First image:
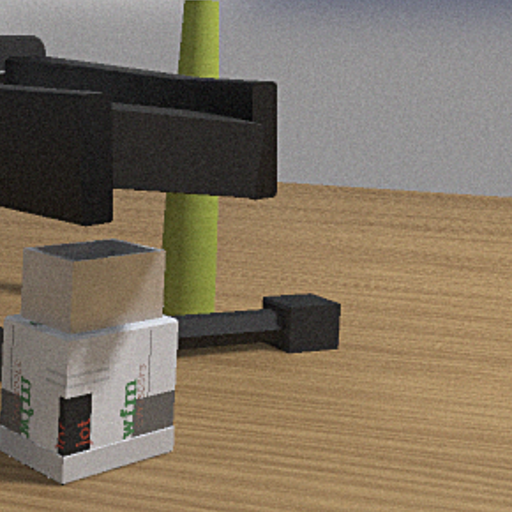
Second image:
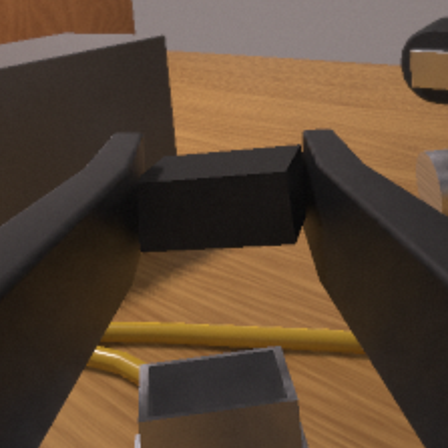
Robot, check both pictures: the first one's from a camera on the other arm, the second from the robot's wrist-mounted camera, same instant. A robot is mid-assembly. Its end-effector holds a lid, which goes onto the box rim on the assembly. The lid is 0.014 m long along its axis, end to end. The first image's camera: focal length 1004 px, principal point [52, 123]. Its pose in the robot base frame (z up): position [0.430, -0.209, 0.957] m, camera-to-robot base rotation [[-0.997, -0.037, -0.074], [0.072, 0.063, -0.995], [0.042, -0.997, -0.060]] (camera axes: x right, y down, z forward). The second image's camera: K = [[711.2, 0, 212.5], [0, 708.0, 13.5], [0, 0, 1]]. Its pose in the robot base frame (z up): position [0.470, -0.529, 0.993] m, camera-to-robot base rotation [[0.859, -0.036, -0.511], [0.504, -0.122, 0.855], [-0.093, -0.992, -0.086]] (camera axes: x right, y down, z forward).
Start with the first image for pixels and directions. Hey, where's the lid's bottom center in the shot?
[155, 183]
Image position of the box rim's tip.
[95, 249]
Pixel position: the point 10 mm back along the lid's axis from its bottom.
[161, 133]
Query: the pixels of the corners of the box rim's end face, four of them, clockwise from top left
[23, 248], [114, 238], [165, 250], [73, 261]
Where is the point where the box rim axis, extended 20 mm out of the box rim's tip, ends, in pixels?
[99, 159]
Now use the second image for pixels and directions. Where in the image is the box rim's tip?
[214, 381]
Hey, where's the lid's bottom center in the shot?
[229, 229]
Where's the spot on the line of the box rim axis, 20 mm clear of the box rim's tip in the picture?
[204, 274]
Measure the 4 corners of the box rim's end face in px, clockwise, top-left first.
[139, 364], [280, 345], [298, 399], [137, 422]
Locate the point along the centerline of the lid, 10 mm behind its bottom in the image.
[222, 183]
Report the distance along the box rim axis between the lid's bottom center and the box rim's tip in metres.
0.018 m
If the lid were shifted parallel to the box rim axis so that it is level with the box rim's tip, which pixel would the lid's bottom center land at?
[236, 309]
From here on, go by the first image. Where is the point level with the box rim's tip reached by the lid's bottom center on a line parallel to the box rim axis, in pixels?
[150, 273]
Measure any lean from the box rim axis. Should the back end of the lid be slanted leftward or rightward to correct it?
It should be slanted leftward.
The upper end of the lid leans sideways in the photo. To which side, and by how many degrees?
Right, 4.7°
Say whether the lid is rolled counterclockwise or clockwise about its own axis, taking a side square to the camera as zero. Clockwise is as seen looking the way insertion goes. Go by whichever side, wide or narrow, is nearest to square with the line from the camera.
counterclockwise
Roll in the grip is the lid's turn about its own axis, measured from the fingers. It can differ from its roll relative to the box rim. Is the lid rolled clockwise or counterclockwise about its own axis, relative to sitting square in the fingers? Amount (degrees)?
14.2 deg clockwise
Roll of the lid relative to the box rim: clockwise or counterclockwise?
clockwise
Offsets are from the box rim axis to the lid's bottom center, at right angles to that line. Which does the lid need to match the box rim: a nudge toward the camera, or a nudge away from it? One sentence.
It needs a nudge away from the camera.
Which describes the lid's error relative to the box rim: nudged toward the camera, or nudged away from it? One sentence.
It's nudged toward the camera.
